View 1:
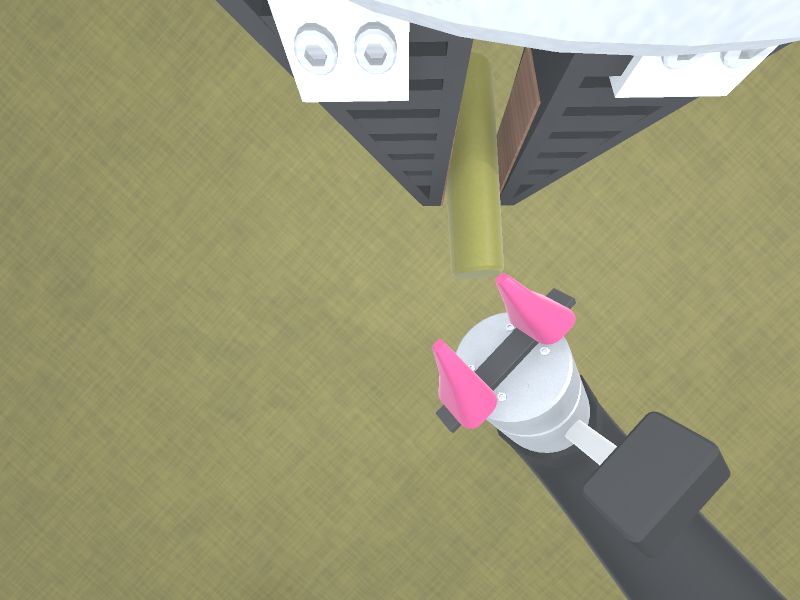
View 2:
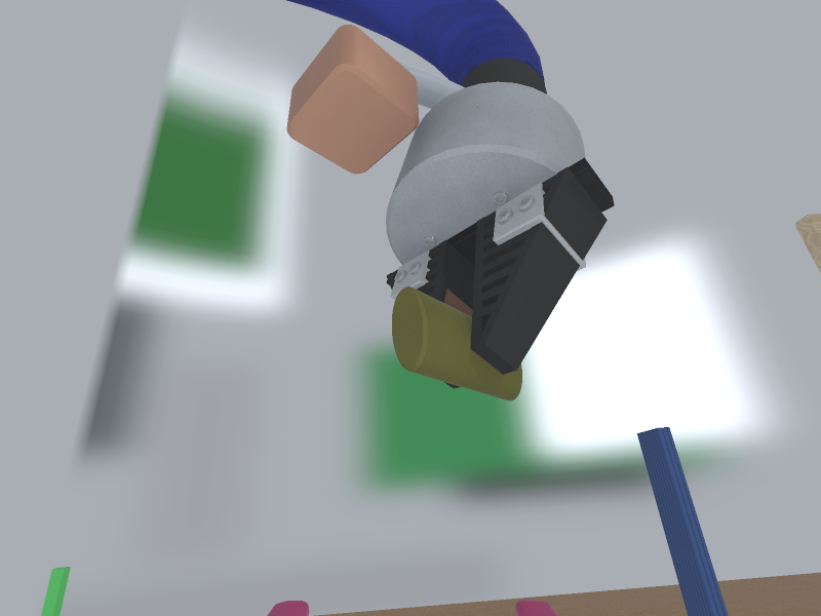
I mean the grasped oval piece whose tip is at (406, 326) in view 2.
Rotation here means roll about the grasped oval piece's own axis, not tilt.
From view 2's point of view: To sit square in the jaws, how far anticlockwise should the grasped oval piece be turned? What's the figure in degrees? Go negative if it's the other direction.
-7

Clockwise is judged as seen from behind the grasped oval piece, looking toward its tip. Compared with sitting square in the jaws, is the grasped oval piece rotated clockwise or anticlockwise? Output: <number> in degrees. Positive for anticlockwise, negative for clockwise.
-7

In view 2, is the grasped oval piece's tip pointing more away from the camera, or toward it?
Toward

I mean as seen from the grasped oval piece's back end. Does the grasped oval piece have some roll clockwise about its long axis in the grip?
Yes

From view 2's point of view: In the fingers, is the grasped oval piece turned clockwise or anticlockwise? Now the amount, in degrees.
Anticlockwise, 7 degrees
